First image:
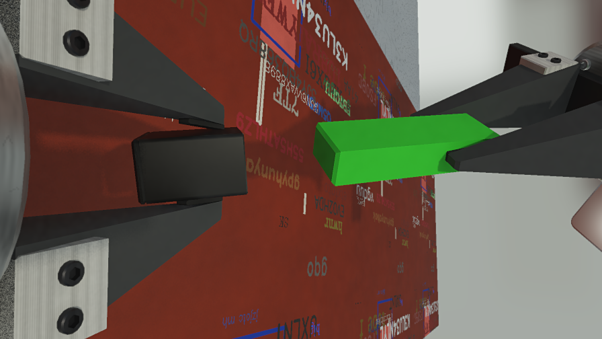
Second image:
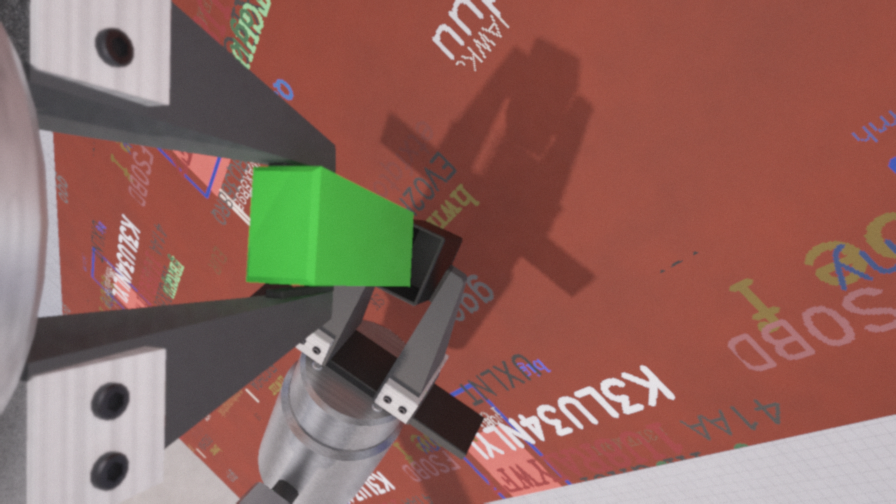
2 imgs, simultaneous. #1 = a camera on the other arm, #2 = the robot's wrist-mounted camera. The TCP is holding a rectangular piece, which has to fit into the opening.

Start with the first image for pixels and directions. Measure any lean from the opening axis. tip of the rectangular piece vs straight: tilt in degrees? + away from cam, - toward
-5.1°

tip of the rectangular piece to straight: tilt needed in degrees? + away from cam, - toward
+5.1°

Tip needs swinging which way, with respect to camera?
Away from the camera.

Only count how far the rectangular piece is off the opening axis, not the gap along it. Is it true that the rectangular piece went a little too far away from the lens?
Yes
